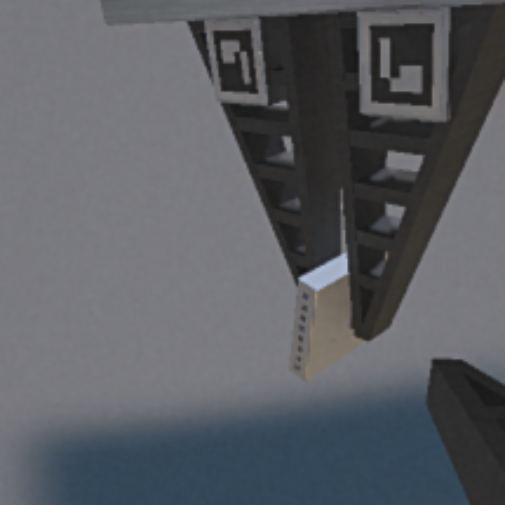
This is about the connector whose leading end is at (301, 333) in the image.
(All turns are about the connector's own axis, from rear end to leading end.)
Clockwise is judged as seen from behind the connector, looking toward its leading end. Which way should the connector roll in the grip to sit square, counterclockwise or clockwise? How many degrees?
Clockwise, 13°
